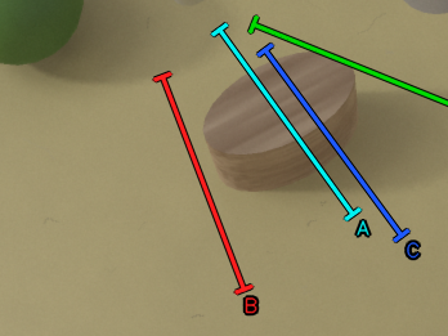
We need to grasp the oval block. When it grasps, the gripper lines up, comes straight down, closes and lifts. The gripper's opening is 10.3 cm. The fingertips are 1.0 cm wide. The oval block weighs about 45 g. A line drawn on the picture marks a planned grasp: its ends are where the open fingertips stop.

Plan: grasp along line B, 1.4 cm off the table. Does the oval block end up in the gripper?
No.
